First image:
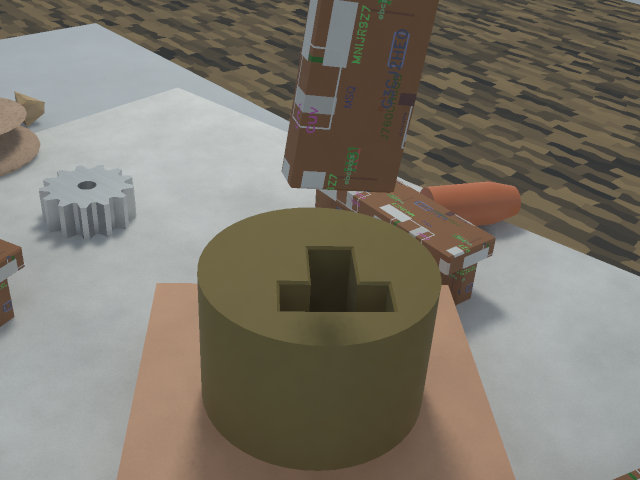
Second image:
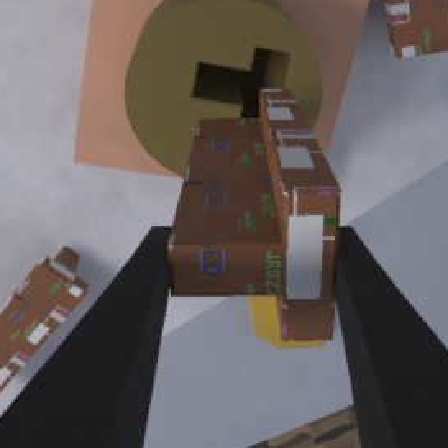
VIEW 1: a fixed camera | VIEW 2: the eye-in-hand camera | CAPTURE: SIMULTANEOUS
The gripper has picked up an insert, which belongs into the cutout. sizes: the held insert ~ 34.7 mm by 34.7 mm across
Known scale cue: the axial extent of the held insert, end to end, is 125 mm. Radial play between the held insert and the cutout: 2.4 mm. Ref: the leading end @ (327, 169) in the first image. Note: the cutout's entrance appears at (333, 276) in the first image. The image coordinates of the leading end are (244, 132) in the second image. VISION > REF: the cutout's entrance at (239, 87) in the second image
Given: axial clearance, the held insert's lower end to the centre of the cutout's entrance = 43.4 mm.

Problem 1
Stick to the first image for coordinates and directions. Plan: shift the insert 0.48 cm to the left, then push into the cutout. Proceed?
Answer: No. That move goes the wrong way. Tilt the insert's tail end 6.7 degrees to the left and 5.8 degrees toward the viewer, pivoting on its leading end. Twist it 11.8 degrees clockwise, as seen from its tail end. Move the insert 0.48 cm to the right. Then slide it straight in.
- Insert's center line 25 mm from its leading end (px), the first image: (341, 97)
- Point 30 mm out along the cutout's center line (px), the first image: (339, 205)
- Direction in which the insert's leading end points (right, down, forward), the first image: [-0.17, 0.88, 0.44]
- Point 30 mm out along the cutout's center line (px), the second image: (244, 109)
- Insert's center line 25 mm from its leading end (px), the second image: (245, 148)
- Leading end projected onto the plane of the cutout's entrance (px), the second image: (237, 98)
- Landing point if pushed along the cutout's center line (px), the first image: (320, 276)
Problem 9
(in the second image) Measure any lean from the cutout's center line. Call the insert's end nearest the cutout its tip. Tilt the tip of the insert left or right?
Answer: Left
